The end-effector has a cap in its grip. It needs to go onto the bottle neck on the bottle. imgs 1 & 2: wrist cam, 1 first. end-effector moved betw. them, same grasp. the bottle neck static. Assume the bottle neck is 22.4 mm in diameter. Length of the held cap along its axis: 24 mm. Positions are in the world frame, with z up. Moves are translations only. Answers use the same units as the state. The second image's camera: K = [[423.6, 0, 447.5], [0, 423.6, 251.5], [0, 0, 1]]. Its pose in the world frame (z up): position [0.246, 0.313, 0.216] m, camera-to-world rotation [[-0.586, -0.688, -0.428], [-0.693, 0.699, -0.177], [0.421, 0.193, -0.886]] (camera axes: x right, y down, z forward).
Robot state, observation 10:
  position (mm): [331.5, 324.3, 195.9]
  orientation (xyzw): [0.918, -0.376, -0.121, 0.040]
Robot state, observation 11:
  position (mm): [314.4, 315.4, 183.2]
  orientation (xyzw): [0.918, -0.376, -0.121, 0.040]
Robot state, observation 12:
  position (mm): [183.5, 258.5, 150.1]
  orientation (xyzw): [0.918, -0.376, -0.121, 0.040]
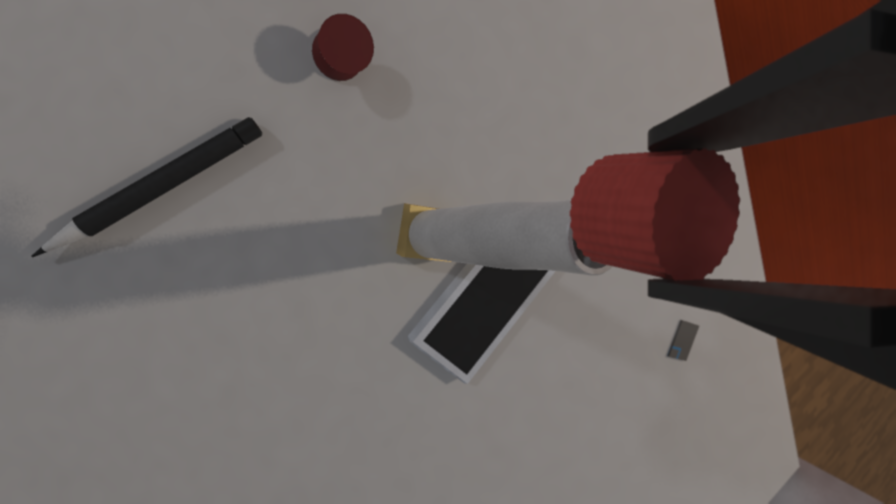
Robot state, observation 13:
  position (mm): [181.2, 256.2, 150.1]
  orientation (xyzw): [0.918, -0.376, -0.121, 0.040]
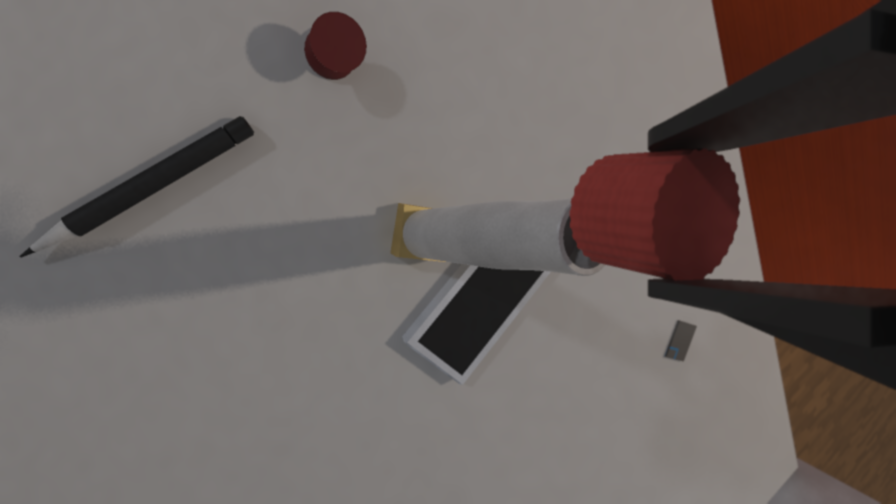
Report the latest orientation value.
[0.918, -0.376, -0.121, 0.040]

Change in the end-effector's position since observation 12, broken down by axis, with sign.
[-2.3, -2.3, 0.0]

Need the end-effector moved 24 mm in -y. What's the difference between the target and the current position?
[0.0, -24.0, 0.0]
